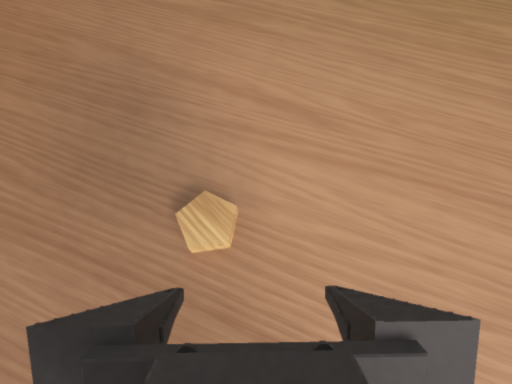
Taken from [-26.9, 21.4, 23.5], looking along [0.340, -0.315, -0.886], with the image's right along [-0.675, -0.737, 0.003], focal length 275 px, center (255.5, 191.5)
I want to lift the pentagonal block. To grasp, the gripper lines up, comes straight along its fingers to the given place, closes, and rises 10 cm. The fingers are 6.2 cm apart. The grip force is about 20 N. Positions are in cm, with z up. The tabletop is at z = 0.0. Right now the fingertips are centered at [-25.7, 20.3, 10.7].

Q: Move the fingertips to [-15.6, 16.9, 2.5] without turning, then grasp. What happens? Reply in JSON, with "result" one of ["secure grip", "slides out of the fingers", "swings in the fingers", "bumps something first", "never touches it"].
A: {"result": "never touches it"}

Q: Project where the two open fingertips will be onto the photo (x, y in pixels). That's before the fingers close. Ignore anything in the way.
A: [169, 187] and [240, 187]

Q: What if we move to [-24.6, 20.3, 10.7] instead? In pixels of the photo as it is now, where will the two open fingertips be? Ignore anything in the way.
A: [170, 275] and [307, 273]

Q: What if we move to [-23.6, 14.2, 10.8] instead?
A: [254, 180] and [370, 179]
